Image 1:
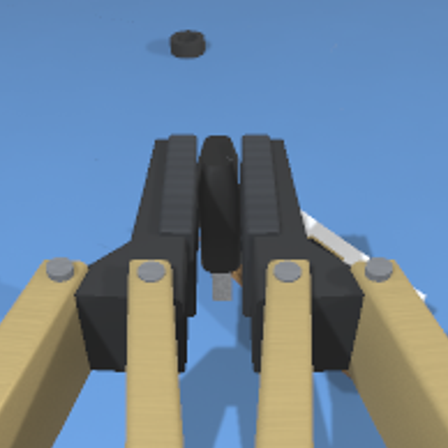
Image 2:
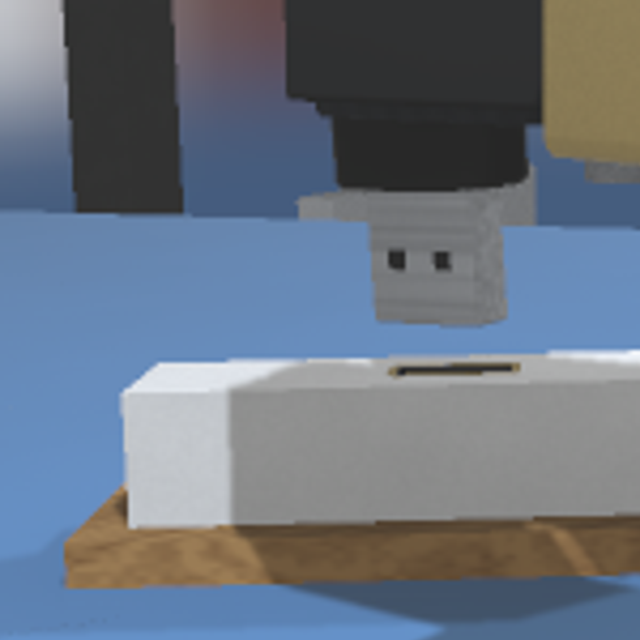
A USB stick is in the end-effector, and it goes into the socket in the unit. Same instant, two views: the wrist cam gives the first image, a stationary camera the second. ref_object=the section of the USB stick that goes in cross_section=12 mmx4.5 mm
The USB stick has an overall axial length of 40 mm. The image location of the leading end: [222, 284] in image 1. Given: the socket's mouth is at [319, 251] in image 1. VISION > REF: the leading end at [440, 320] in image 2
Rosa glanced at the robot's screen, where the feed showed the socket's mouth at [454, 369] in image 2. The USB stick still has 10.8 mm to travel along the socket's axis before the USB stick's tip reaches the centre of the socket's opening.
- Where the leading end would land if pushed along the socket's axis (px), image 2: [445, 440]
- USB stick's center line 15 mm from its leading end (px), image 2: [429, 151]
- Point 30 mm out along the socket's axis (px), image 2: [444, 88]
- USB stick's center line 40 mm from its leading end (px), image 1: [217, 151]

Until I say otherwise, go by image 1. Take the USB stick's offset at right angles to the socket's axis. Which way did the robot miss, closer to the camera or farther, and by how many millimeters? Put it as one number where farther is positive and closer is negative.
-24.7 mm

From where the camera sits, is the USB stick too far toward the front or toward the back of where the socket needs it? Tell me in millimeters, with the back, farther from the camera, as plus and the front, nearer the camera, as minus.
-24.7 mm
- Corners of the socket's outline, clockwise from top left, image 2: [399, 367], [512, 364], [510, 372], [394, 375]
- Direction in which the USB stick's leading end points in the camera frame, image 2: [0.06, 0.99, 0.12]
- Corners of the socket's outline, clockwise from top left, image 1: [298, 244], [311, 237], [341, 259], [329, 266]

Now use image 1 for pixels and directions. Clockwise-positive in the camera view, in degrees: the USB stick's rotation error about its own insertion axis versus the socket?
37°

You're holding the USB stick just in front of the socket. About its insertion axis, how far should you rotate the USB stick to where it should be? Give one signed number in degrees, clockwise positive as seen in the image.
-37°
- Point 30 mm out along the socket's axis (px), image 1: [327, 167]

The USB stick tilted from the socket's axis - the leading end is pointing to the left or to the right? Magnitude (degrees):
Right, 1°
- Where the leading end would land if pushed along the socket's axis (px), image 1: [222, 312]

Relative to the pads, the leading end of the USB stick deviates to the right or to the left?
Right
